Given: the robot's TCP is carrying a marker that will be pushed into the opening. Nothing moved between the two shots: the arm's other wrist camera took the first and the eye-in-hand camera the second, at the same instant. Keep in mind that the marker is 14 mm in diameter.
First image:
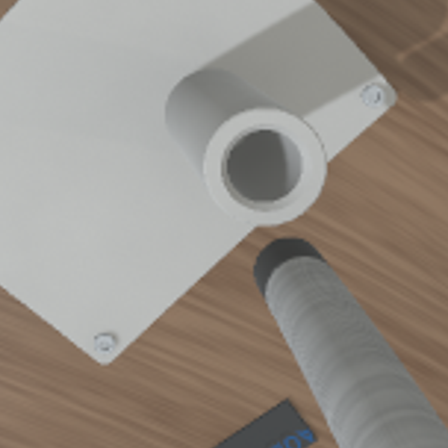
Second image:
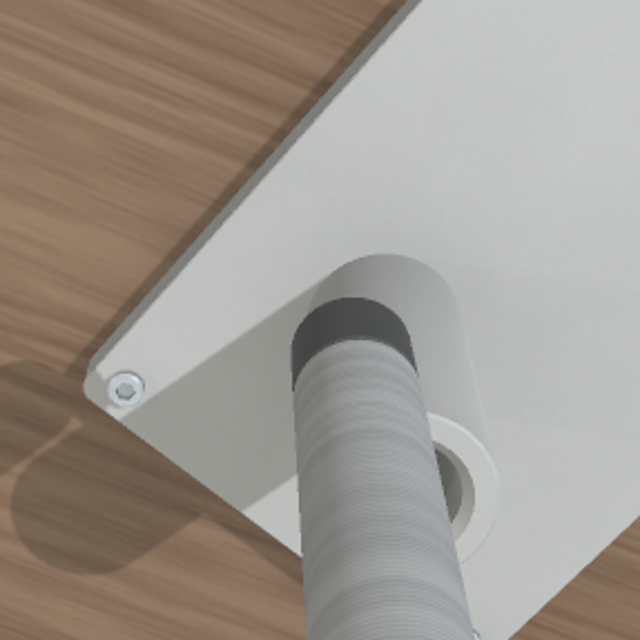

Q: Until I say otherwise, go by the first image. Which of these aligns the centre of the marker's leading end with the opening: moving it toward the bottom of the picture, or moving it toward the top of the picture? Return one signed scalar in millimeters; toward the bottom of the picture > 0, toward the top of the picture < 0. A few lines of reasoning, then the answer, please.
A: Leading end at (287, 268), opening at (266, 168)
Gap along the axis ≈ 0.4 mm
Pushed straight in, it lands at (287, 268)
Its miss has a component of 97.9 px toward the bottom of the picture
Scale that way ≈ 4.93 px/mm
Offset = 97.9 / 4.93 = 19.9 mm
=> -19.9
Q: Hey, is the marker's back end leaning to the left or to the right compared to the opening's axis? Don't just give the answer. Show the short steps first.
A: Leading end at (287, 268)
50 mm back along its center line: (362, 387)
If it were straight, that would be at (370, 393)
The difference has a component of 9.6 px to the left
At about 6.25 px/mm, that's 9.6 / 6.25 = 1.5 mm
Its back end leans asin(1.5 / 50) = 2° that way, so its leading end points to the right
=> left
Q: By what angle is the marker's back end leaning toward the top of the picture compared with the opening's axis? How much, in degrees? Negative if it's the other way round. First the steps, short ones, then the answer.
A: Leading end at (287, 268)
50 mm back along its center line: (362, 387)
If it were straight, that would be at (370, 393)
The difference has a component of 4.6 px toward the top of the picture
At about 6.09 px/mm, that's 4.6 / 6.09 = 0.8 mm
Its back end leans asin(0.8 / 50) = 1° that way, so its leading end points toward the bottom of the picture
=> +1
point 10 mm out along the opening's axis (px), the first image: (280, 182)
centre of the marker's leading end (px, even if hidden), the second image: (350, 349)
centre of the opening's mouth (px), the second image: (403, 499)
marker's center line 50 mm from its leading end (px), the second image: (383, 588)
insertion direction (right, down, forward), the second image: [0.00, -0.38, 0.93]
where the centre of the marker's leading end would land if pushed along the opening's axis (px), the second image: (350, 348)
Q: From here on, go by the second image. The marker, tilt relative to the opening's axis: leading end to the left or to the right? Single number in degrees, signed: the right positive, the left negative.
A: -2
